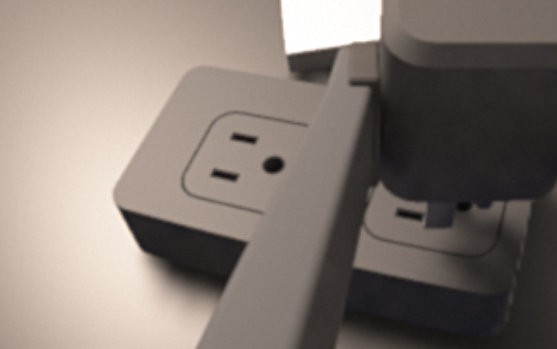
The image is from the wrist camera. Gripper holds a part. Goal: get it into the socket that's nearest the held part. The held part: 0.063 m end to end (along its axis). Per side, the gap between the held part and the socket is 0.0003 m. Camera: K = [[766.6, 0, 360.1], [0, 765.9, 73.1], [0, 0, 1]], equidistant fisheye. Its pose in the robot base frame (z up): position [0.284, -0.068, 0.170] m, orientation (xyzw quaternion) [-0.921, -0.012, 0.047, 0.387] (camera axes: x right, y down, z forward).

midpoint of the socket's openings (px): [438, 197]
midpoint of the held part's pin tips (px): [458, 202]
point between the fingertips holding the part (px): [474, 93]
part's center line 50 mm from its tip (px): [486, 55]
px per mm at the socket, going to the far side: 3.4
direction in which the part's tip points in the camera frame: [0.00, 0.65, 0.76]
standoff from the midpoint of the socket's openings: 4.9 mm
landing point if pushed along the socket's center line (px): [457, 214]
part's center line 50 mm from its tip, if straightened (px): [462, 39]
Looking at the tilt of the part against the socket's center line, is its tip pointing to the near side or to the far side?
far side
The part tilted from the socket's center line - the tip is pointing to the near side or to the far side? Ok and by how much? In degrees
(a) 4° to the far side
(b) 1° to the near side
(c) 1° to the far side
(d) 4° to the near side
a
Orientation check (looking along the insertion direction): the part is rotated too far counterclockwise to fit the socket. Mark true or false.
True
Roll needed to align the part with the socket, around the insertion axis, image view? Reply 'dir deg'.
cw 17
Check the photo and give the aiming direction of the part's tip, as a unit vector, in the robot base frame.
[-0.08, 0.08, -0.99]
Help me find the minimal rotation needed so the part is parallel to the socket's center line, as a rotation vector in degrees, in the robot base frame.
[-5, -5, 0]
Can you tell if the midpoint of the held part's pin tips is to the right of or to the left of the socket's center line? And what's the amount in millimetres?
right, 4.6 mm
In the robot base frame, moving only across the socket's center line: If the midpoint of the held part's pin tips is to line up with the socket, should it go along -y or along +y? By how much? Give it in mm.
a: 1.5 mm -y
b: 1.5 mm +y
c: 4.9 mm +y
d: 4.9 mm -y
c
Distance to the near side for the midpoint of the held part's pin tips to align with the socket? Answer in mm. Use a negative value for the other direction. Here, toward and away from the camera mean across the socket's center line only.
-4.8
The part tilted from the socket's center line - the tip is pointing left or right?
left
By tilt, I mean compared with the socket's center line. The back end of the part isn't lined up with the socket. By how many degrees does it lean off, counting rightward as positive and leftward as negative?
+5°
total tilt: 7°
